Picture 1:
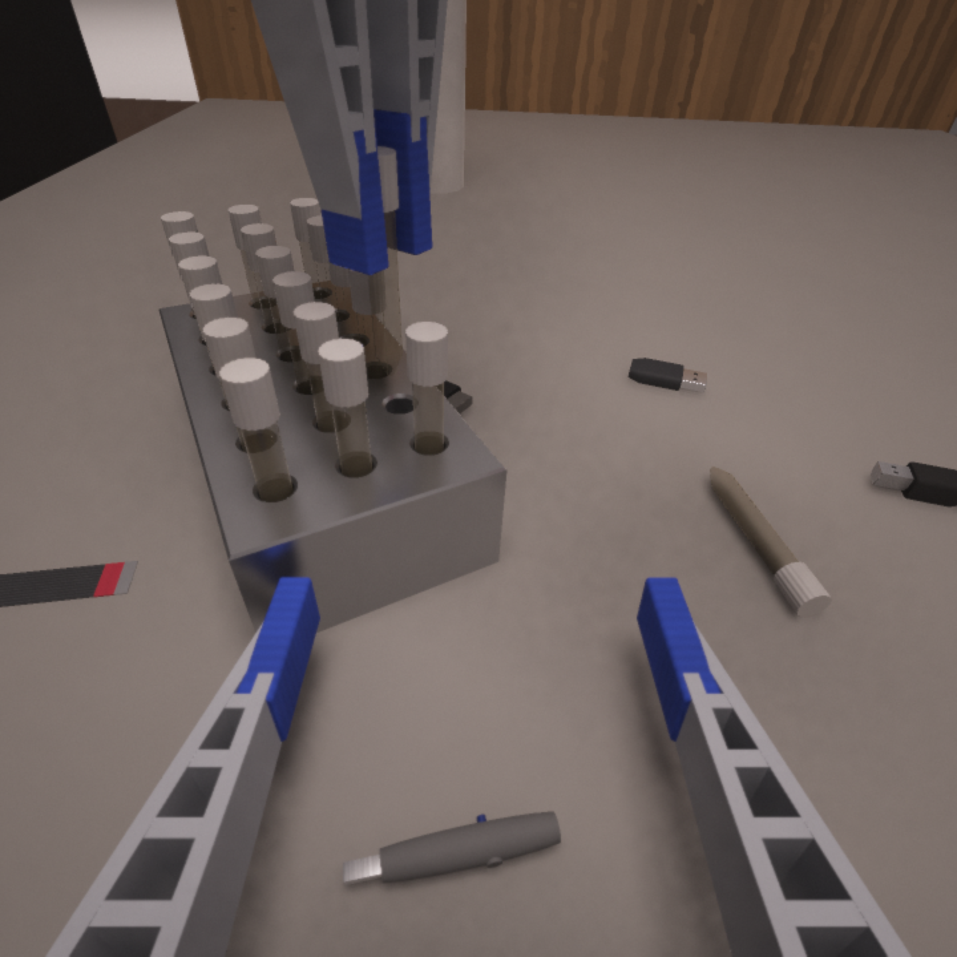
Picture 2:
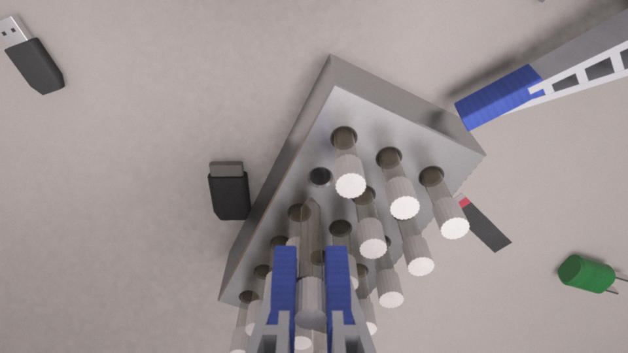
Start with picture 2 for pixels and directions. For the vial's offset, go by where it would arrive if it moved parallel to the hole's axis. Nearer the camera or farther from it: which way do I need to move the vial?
Nearer the camera.

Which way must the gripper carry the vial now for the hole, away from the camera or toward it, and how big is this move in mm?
Toward the camera, 8.0 mm.

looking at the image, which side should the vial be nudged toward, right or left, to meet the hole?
right

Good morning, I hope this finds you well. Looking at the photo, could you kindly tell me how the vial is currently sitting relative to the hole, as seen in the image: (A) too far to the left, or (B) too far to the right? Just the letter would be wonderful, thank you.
A

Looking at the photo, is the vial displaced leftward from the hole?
Yes
